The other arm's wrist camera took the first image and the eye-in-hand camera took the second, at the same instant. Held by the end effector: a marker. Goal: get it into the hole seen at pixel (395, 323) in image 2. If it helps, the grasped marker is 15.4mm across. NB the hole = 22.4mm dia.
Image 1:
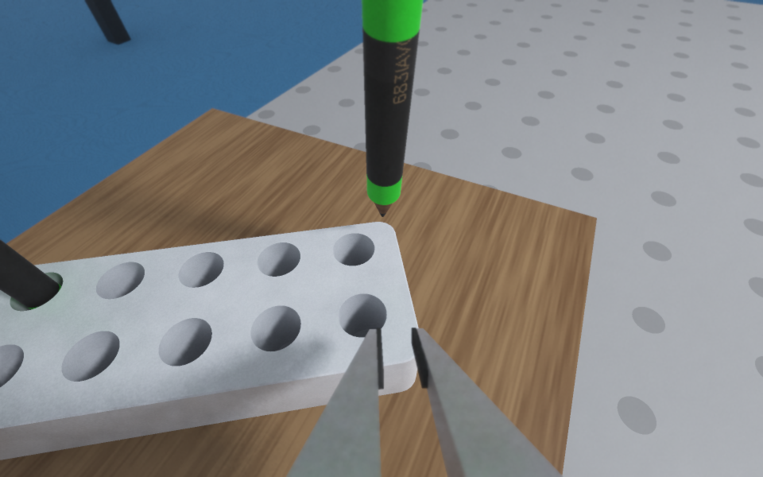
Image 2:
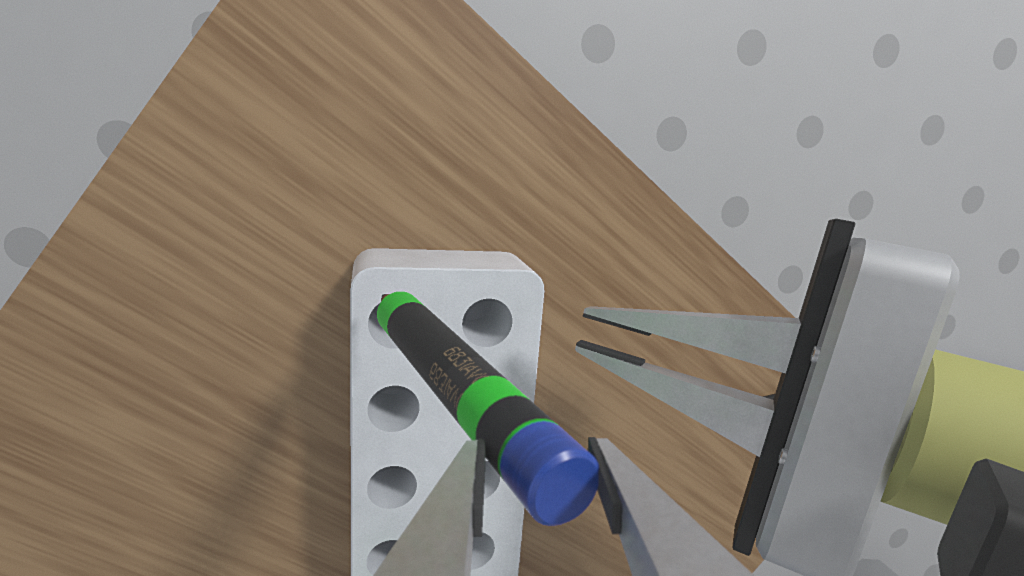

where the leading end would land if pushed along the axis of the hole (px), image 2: (382,284)
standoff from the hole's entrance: 16.8 mm
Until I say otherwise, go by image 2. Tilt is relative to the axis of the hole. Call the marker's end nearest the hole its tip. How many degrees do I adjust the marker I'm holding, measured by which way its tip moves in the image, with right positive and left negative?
12.7°
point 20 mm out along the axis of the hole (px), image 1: (350,223)
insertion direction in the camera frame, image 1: [0.02, 0.65, 0.76]
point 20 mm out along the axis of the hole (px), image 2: (397,340)
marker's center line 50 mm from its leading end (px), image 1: (385,147)
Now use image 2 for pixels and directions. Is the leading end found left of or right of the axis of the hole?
left
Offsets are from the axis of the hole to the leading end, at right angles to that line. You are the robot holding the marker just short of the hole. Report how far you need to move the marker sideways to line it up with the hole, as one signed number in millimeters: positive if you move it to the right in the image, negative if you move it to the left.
+3.4 mm
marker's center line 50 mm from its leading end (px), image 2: (424,339)
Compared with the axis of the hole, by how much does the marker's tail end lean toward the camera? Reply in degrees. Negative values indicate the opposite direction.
-1.4
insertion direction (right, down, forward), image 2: [-0.24, -0.27, 0.93]
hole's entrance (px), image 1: (353,248)
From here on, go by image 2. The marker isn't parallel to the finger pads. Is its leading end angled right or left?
left
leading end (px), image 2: (383,296)
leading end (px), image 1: (382,215)
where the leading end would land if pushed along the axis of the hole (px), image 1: (383,237)
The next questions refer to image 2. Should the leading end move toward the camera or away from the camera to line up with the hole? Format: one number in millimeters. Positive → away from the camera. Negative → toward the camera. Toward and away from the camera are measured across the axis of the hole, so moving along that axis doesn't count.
17.3
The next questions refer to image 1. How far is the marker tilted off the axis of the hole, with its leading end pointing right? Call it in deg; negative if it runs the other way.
-1.2
